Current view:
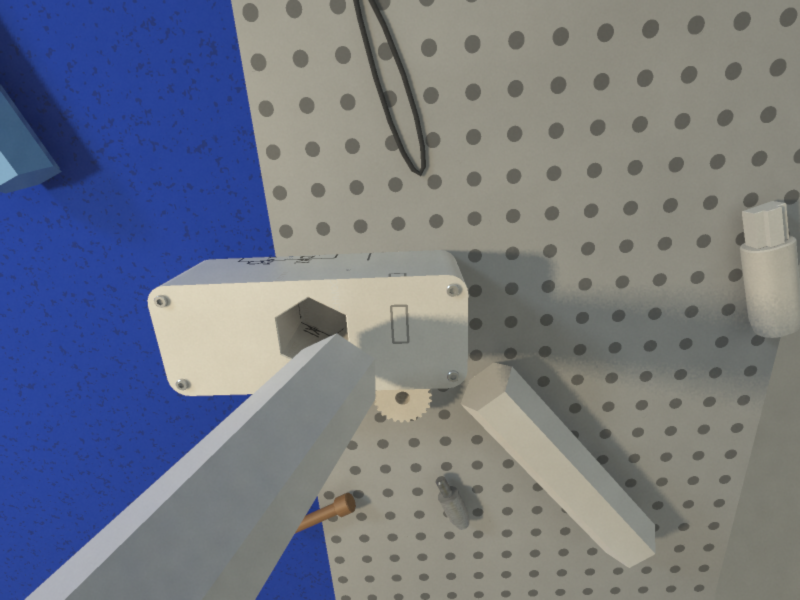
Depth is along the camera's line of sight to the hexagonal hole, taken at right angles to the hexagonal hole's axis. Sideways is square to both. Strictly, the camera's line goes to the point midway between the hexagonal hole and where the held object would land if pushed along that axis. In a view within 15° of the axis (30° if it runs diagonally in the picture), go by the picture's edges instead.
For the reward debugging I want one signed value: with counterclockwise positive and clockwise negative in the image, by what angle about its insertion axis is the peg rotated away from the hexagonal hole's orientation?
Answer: -3°
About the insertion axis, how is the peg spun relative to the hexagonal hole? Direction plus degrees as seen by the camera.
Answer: CW 3°
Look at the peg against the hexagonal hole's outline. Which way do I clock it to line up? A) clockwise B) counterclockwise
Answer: B
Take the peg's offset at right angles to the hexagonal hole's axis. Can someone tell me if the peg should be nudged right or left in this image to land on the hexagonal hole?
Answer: It should be nudged left.
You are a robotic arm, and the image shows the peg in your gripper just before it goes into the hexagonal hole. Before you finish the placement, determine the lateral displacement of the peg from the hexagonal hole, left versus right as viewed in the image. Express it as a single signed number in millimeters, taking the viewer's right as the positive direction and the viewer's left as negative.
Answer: +13 mm
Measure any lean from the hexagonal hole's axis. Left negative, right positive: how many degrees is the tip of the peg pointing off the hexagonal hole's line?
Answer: 13°
